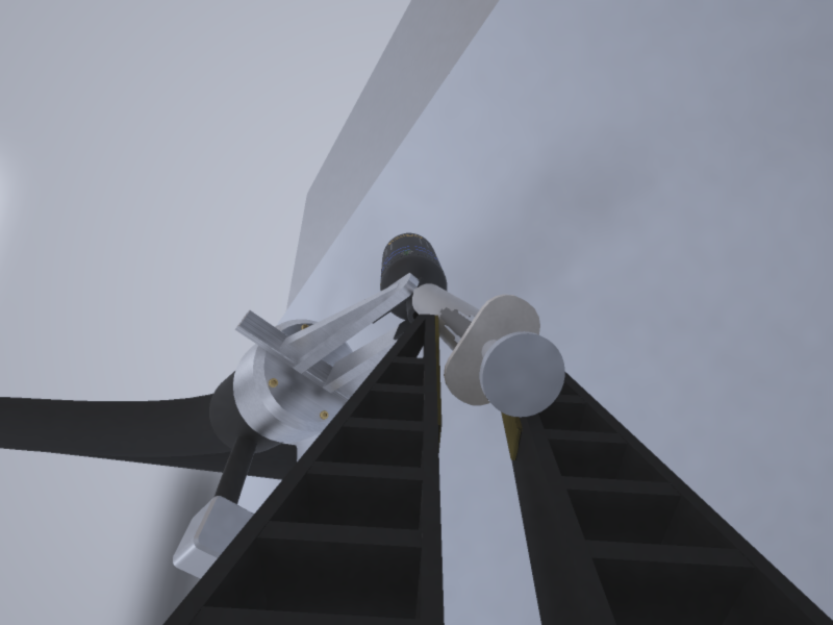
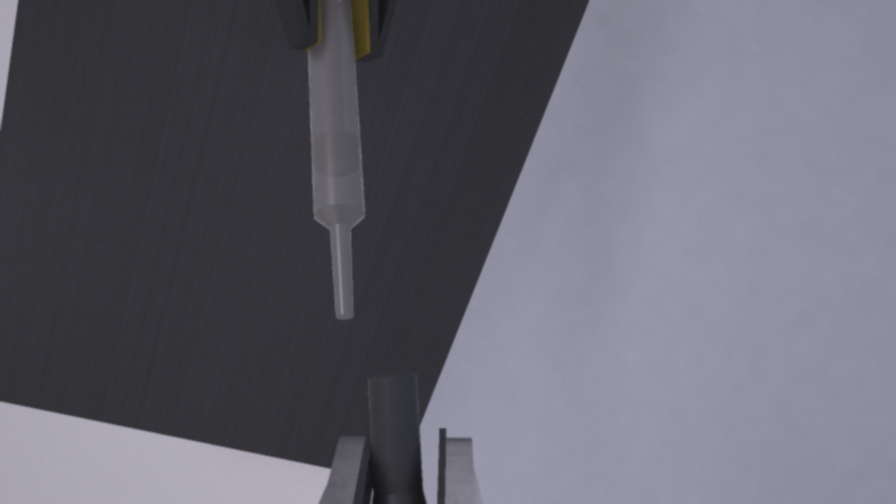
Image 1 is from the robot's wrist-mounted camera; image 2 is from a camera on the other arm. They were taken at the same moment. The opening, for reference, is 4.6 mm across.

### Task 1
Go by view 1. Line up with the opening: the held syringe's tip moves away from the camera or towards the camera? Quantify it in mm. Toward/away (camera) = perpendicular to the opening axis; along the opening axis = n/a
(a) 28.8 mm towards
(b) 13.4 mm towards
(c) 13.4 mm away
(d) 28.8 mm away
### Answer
c
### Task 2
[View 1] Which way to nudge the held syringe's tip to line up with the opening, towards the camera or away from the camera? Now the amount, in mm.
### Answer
13.4 mm away
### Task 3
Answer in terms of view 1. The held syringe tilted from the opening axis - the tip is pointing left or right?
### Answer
left
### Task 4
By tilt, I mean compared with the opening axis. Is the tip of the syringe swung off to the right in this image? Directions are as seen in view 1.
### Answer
No.
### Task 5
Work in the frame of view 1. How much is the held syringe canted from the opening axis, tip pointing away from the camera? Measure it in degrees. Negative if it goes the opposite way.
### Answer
8
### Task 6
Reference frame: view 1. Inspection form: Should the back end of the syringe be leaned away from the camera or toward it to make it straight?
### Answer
The back end should be leaned 8° away from the camera.
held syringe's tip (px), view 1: [418, 292]
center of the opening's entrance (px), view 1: [418, 315]
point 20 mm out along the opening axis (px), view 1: [421, 334]
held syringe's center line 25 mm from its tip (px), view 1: [430, 301]
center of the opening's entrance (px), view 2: [392, 375]
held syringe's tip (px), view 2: [344, 316]
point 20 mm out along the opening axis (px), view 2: [387, 267]
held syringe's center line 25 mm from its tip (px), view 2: [339, 203]
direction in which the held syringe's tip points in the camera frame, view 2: [0.10, 0.92, -0.38]
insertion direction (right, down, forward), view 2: [0.07, 0.98, -0.20]
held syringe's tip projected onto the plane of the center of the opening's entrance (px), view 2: [347, 380]
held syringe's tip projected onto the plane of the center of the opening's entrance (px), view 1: [416, 282]
